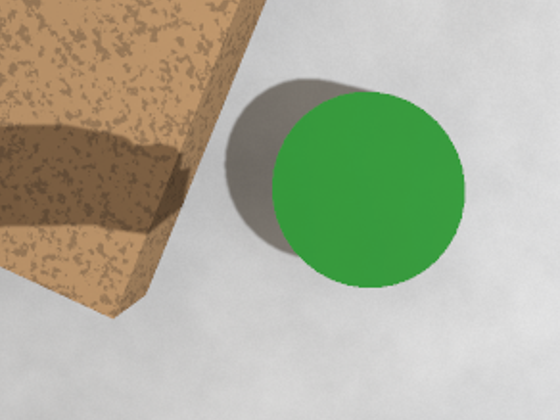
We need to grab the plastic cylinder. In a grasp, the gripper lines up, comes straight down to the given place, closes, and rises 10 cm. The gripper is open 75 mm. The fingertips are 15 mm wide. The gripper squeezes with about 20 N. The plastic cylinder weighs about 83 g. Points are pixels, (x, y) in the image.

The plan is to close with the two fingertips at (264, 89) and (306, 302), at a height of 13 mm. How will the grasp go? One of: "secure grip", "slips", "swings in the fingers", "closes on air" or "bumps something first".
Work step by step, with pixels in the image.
Way in: clear.
The fingers overlap it by 17 mm from their tips.
They meet a corner or a slope.
That's too steep for friction to hold.
Answer: slips
